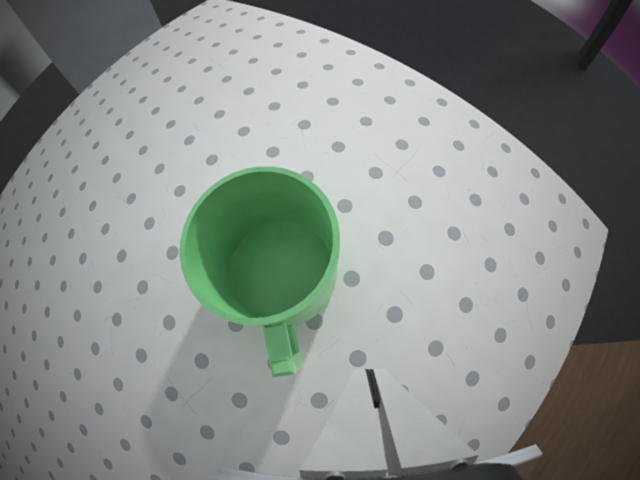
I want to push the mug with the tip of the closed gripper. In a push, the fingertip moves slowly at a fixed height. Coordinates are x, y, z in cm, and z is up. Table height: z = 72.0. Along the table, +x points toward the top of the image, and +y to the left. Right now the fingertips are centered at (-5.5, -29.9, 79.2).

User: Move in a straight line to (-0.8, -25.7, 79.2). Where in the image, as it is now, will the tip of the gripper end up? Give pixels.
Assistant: (285, 280)

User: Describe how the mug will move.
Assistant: It slides along with almost no turn.
